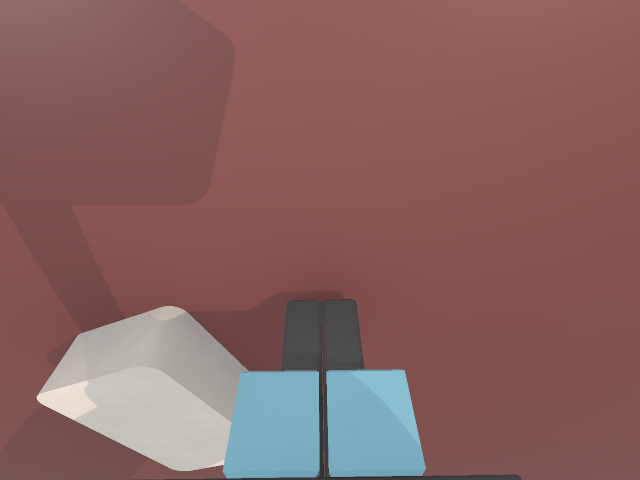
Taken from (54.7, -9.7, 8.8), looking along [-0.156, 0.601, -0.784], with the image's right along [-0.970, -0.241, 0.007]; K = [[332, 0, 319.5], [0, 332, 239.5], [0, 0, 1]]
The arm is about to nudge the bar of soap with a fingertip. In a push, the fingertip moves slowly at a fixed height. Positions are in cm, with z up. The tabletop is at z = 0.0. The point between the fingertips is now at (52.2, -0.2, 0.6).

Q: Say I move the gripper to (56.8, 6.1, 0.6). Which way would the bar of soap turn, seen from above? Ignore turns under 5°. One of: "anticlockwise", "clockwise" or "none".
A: none

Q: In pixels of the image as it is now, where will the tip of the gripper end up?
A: (194, 380)

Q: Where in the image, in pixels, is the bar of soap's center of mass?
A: (178, 399)
